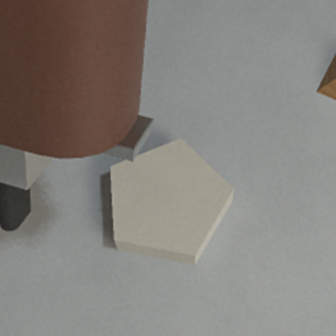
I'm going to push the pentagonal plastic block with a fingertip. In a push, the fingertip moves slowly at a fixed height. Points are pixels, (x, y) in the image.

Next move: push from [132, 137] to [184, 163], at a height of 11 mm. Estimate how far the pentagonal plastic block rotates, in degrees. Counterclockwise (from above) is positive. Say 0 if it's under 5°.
-29
